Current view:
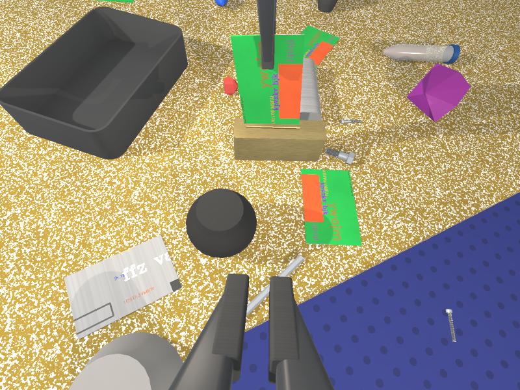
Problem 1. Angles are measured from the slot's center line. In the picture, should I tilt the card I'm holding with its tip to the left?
Yes

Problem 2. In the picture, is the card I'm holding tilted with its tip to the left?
No

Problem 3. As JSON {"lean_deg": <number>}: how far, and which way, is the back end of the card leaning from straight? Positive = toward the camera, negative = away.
{"lean_deg": -3}

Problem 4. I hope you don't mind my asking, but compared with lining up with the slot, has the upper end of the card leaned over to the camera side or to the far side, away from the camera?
Far side

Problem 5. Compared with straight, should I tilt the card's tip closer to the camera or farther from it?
Farther from the camera.

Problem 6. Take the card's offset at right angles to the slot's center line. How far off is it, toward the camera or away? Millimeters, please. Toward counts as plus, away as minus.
+5.4 mm

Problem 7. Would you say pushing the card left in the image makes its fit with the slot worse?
Yes

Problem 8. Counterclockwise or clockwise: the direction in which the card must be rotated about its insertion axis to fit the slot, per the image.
counterclockwise
